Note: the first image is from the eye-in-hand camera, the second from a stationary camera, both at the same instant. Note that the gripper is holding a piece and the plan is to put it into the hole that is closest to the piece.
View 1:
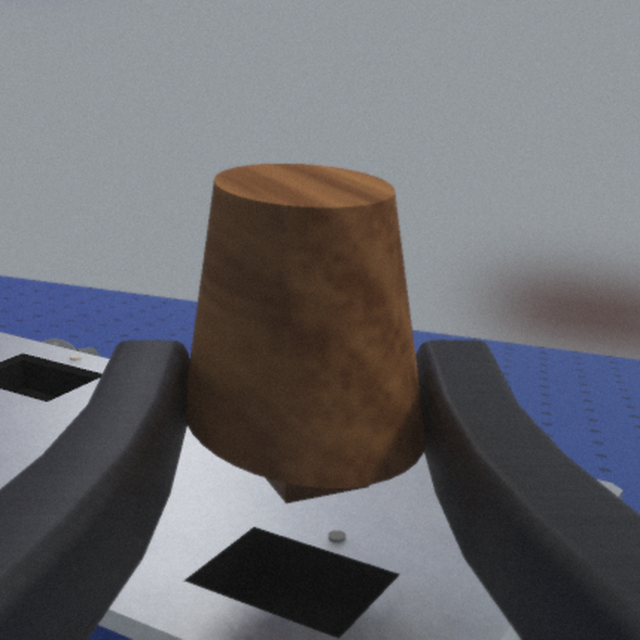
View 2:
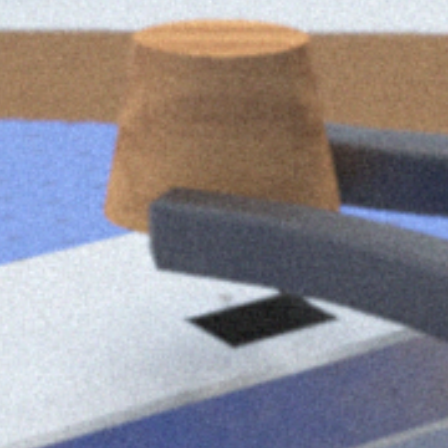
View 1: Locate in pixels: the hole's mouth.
(292, 577)

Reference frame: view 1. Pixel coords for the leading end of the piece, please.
(300, 465)

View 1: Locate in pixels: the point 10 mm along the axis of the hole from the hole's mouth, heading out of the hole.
(292, 488)

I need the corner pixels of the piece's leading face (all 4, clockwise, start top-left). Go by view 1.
(237, 445), (313, 432), (368, 487), (286, 503)

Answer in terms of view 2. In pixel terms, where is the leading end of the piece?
(222, 248)

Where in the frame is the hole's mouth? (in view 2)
(262, 319)

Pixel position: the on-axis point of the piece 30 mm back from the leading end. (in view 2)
(221, 44)

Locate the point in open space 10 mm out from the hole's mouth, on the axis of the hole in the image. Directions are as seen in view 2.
(261, 253)

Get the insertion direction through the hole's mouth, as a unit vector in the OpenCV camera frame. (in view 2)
[-0.01, 0.91, 0.40]

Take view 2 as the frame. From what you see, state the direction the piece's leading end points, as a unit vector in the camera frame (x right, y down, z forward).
[-0.02, 0.92, 0.40]

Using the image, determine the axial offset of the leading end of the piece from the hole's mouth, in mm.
9.4 mm

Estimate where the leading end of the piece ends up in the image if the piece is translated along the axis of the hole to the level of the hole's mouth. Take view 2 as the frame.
(223, 310)

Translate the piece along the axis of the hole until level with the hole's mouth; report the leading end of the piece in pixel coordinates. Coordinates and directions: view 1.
(300, 545)

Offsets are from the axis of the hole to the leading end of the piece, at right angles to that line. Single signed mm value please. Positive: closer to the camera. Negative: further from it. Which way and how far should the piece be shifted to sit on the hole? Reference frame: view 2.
3.4

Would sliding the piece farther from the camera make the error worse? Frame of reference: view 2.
Yes

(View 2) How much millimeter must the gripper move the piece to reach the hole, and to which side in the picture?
5.5 mm to the right

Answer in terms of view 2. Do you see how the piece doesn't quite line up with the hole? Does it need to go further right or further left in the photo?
It needs to go further right.

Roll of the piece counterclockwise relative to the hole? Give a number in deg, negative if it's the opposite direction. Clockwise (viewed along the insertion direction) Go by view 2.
-36

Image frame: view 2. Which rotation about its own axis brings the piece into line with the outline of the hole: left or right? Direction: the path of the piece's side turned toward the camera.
Right

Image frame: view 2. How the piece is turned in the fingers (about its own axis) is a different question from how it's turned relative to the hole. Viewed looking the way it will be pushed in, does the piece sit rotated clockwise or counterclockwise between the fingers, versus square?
counterclockwise

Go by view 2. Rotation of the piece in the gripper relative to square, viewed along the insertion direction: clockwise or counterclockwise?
Counterclockwise

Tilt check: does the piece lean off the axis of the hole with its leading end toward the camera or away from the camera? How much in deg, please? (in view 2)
0°
